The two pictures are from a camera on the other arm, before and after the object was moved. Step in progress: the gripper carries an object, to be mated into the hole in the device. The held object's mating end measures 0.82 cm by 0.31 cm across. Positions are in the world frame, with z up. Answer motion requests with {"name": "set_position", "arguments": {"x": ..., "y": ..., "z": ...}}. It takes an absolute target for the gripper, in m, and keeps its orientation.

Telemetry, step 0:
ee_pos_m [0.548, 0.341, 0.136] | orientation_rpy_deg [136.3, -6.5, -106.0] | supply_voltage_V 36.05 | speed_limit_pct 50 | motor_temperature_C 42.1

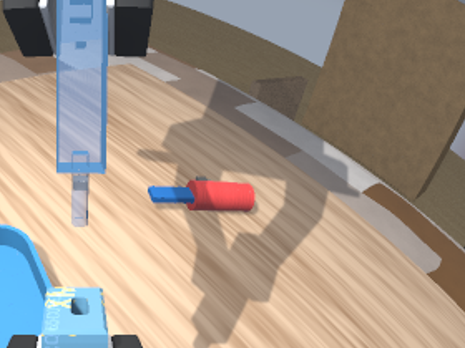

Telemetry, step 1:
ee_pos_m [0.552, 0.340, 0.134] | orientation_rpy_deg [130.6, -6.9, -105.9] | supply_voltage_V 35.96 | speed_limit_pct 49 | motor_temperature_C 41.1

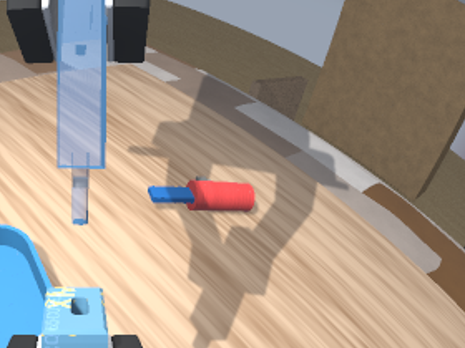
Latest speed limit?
49%
